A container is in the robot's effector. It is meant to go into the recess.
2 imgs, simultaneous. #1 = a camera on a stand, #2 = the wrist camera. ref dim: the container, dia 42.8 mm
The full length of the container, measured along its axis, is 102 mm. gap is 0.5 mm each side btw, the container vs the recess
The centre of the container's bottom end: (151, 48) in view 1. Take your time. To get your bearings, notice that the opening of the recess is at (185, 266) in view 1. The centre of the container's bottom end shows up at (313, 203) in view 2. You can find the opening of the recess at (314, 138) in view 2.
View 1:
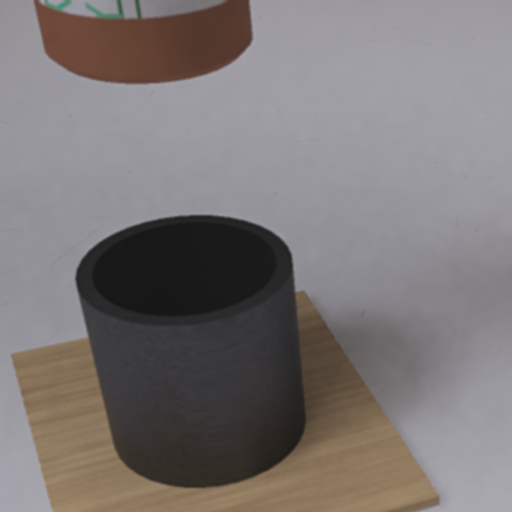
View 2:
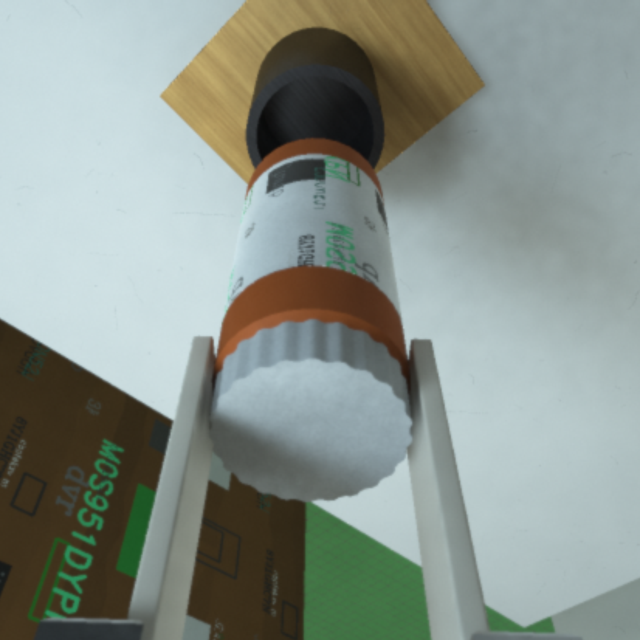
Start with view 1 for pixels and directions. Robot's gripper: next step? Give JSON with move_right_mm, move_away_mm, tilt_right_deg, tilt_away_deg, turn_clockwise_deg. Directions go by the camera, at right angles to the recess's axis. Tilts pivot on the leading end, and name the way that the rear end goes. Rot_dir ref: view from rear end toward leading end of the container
{"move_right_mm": 0.0, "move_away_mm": 0.0, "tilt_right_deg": 0, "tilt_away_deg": 0, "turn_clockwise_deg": 0}
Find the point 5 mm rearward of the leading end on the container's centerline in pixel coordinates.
(147, 24)
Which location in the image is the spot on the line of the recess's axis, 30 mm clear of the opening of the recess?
(167, 150)
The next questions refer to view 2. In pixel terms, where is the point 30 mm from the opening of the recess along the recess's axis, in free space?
(314, 172)
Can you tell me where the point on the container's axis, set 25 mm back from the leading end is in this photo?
(313, 243)
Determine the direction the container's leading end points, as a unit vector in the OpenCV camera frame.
[0.04, -0.67, 0.74]
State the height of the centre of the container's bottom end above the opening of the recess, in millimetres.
52.9
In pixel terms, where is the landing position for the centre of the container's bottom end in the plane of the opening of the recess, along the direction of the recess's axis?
(314, 138)
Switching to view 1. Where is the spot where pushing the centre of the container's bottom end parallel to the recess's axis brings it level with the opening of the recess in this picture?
(185, 266)
